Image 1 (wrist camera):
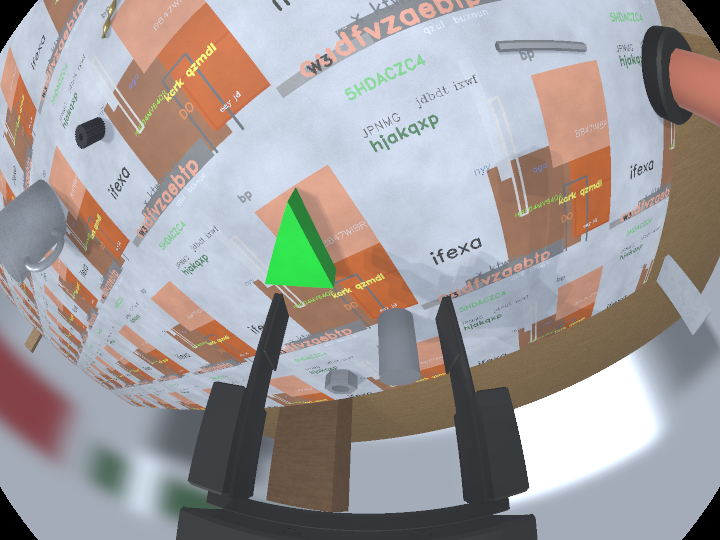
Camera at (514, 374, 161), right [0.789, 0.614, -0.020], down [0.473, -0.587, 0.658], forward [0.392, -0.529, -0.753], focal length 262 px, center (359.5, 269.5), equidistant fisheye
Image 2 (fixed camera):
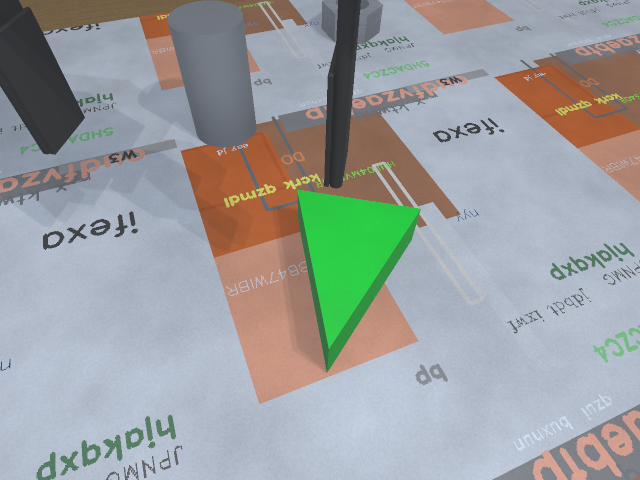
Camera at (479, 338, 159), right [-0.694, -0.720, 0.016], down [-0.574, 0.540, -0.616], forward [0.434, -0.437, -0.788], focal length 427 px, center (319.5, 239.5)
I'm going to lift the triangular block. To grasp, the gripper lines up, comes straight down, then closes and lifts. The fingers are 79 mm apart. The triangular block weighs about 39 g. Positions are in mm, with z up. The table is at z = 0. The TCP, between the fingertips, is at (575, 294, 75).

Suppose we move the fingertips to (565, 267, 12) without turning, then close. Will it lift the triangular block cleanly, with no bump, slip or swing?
No.

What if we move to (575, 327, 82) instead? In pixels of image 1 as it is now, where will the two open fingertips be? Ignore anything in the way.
(316, 278) and (495, 281)

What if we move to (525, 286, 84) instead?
(190, 281) and (350, 286)

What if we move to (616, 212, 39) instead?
(295, 341) and (386, 344)

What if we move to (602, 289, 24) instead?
(332, 271) and (442, 273)
